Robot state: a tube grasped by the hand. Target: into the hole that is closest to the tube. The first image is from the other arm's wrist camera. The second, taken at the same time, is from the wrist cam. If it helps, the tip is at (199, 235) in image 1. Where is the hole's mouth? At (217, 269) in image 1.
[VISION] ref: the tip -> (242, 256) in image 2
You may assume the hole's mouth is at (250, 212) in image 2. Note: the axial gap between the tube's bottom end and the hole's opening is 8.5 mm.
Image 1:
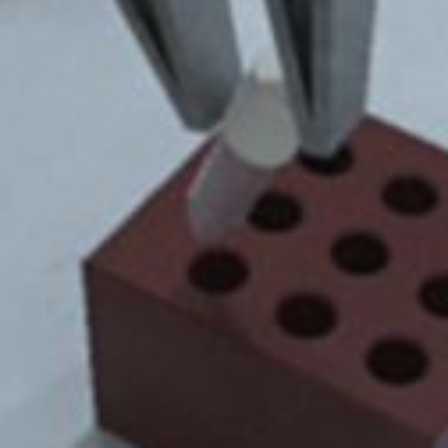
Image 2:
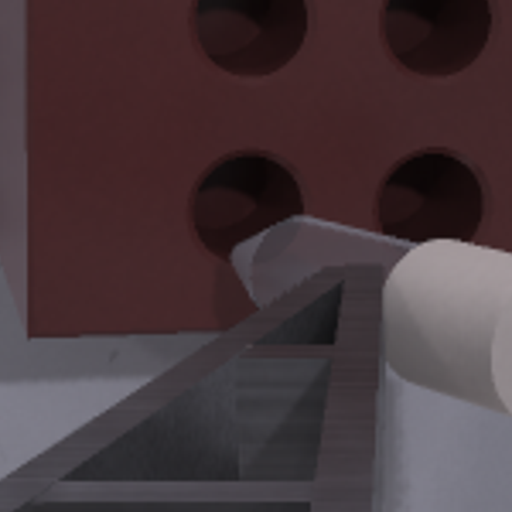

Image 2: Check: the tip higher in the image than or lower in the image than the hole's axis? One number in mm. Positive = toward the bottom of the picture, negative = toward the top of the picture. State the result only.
+2.2
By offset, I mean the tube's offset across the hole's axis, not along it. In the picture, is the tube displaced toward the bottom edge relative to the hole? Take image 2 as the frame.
Yes
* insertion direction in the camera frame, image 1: [-0.07, 0.59, 0.80]
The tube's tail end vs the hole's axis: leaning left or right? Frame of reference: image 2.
right
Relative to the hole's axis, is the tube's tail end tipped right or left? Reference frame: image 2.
right
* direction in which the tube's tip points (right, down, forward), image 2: [-0.61, -0.15, 0.78]
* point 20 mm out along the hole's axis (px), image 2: (295, 257)
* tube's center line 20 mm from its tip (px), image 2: (375, 294)
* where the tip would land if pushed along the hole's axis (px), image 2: (225, 237)
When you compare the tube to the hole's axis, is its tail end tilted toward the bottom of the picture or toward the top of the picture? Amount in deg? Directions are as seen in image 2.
up, 1 degree
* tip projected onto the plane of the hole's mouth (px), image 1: (199, 271)
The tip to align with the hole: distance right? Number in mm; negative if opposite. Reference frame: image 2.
+2.4
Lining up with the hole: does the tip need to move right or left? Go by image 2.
right
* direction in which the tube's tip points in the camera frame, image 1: [-0.40, 0.41, 0.82]
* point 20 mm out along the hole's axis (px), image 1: (218, 180)
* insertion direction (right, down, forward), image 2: [-0.27, -0.20, 0.94]
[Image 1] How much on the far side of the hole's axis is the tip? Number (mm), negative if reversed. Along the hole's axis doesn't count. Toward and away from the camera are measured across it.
-0.6
